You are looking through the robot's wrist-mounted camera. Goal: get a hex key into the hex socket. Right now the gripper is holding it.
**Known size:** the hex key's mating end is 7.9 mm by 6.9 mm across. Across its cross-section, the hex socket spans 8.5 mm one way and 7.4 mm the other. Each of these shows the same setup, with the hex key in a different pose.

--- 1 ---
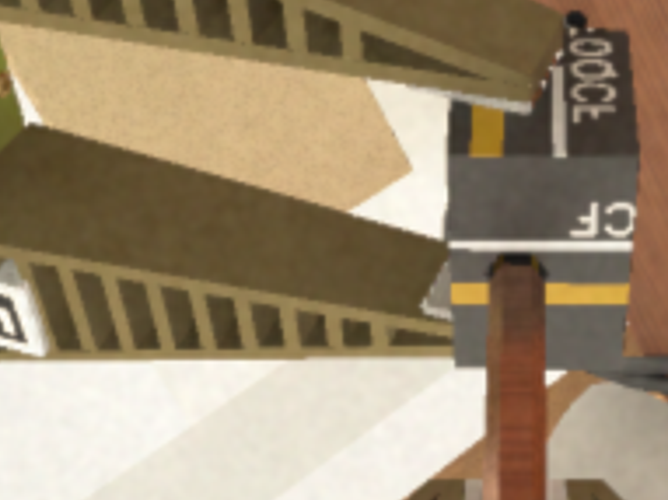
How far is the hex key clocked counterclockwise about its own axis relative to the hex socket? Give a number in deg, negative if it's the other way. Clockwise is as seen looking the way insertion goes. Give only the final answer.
0
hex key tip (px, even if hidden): [516, 280]
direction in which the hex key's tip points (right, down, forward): [-0.03, -0.68, 0.73]

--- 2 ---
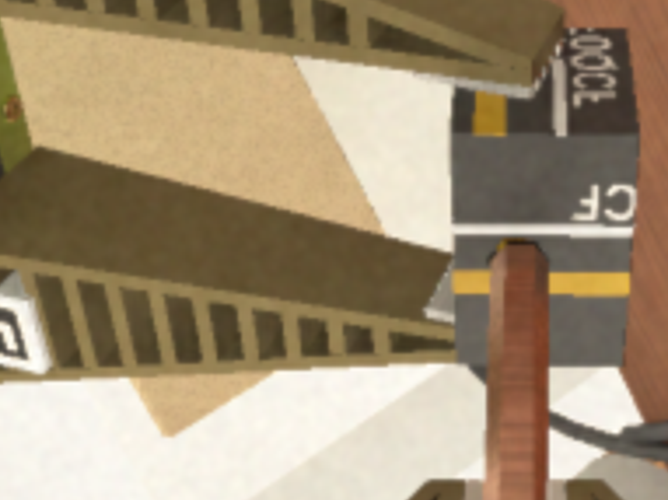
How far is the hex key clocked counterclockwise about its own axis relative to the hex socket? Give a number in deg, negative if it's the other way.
0
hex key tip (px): [519, 259]
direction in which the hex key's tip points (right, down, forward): [-0.01, -0.76, 0.65]

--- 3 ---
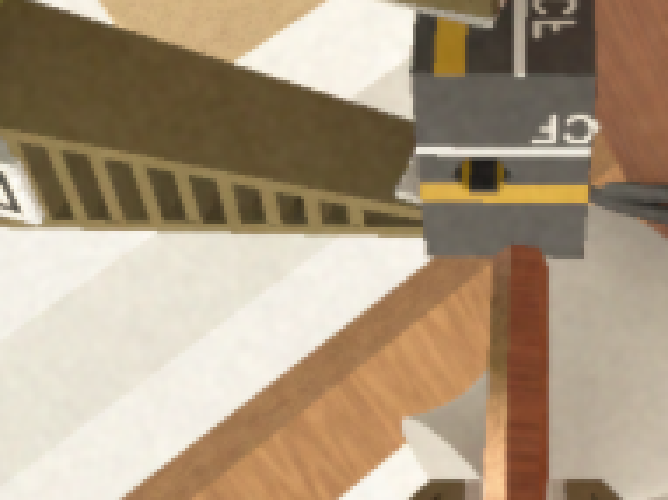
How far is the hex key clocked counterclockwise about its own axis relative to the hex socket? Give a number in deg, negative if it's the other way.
-10
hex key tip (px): [520, 259]
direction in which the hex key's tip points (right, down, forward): [-0.01, -0.76, 0.65]

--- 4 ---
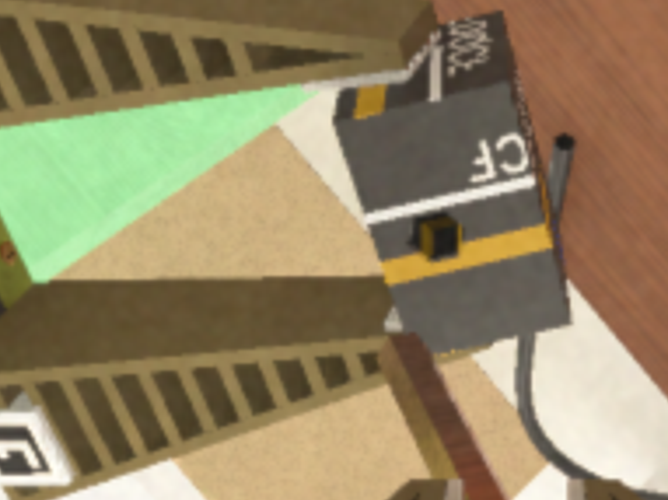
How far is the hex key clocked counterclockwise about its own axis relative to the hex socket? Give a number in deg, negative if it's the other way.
-14
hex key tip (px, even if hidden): [402, 353]
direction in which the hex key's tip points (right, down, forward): [-0.35, -0.42, 0.83]
